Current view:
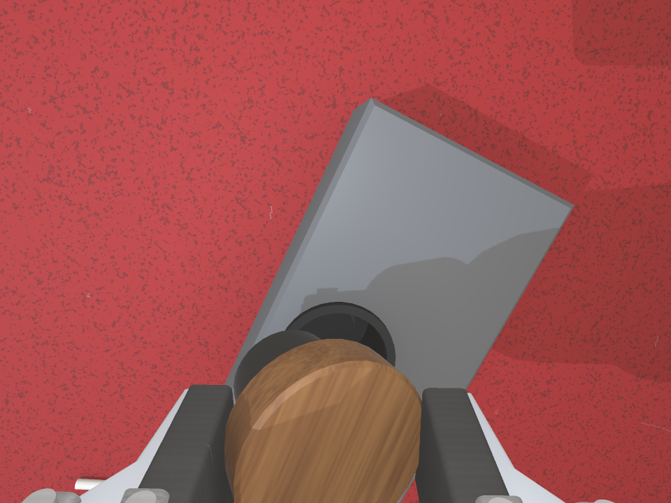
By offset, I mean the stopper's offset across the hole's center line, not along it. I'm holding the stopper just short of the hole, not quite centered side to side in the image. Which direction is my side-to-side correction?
Rightward.
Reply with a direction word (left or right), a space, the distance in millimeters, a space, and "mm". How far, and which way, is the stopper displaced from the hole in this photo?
left 14.8 mm
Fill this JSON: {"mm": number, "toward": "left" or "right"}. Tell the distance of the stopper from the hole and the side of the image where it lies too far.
{"mm": 14.8, "toward": "left"}
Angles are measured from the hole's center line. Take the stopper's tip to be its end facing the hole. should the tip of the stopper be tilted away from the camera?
yes
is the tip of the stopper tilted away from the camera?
no
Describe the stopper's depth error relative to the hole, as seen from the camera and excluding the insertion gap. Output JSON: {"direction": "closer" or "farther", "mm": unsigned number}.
{"direction": "closer", "mm": 3.0}
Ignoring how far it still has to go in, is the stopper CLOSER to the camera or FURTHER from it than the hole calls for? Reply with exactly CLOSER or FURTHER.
CLOSER
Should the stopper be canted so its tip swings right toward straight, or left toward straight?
Right
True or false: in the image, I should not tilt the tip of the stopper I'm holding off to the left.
True
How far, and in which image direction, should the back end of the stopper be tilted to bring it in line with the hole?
20° to the left
